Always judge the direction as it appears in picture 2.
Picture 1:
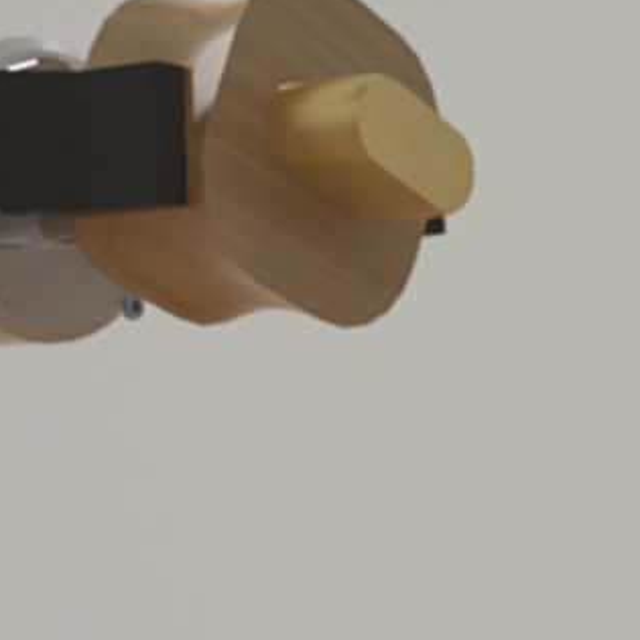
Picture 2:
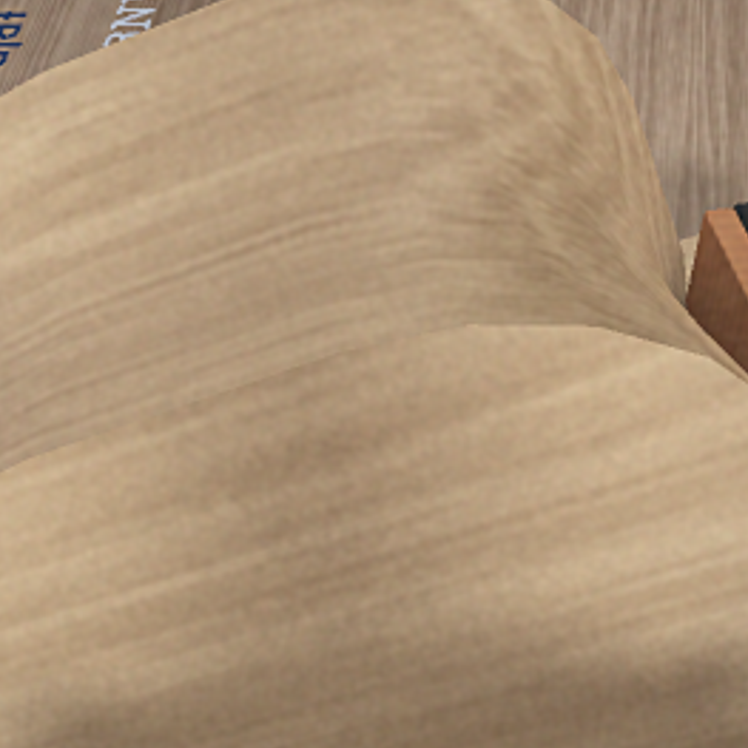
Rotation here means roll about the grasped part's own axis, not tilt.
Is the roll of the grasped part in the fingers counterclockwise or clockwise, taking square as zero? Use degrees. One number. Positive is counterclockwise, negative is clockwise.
+20.4
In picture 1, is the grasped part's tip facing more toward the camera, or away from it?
Toward
